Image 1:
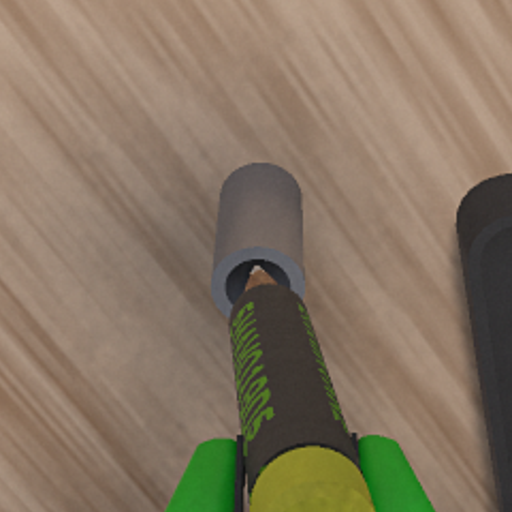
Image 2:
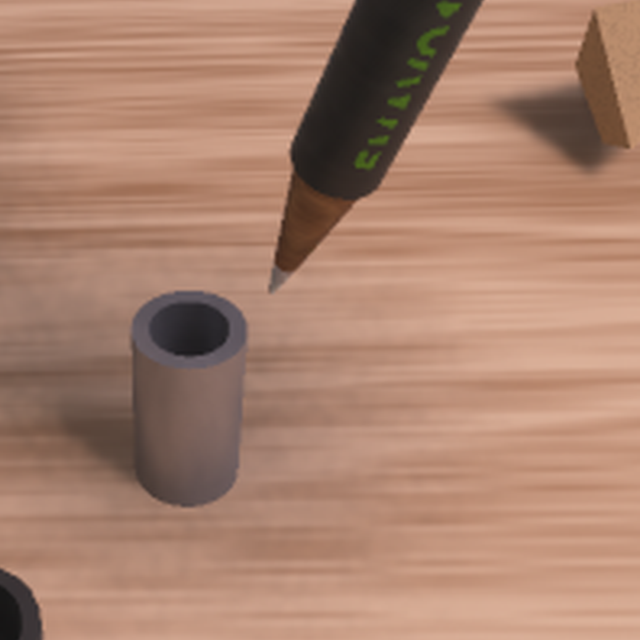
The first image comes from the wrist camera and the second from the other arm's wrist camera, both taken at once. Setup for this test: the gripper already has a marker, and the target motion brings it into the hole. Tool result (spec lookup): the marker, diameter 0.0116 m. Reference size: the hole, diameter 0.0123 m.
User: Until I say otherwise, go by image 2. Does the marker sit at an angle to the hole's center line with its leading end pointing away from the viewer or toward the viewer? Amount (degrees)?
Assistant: Away, 13°
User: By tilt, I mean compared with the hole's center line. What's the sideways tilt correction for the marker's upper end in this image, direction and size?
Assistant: Left, 13°
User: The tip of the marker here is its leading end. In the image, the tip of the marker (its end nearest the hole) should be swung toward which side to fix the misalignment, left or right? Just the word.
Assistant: right
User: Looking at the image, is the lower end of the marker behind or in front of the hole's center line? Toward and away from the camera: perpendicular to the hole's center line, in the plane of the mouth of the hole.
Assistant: In front
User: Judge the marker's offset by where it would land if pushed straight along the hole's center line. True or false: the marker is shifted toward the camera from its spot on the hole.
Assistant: True
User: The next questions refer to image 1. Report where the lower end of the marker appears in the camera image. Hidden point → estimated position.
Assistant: (256, 268)
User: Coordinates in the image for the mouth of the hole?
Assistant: (257, 287)
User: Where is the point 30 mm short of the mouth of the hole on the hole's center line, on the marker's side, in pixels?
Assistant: (254, 399)
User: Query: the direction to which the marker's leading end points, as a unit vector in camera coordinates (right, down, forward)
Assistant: [-0.08, -0.05, 0.99]
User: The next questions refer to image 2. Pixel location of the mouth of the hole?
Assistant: (189, 328)
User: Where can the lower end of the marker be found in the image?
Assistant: (272, 290)
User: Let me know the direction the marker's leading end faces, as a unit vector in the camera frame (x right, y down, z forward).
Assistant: [-0.16, 0.49, 0.85]
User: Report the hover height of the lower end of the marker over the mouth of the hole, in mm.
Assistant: 13 mm
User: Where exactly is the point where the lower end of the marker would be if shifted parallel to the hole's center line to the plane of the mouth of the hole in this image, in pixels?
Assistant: (266, 360)
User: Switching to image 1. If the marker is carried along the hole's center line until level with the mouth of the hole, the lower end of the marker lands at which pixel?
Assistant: (258, 226)
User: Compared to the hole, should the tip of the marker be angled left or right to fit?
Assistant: Right.
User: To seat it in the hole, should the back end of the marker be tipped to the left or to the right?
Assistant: left
